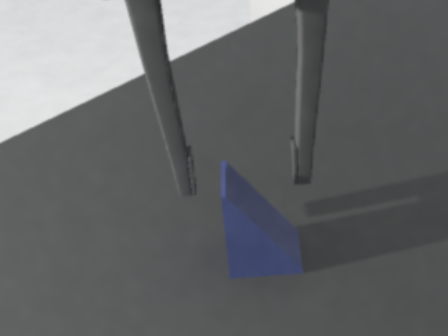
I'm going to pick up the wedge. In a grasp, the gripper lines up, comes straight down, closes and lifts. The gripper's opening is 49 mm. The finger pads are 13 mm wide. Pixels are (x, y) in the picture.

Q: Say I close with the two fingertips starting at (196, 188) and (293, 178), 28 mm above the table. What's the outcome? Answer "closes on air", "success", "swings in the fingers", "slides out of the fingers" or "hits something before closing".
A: closes on air
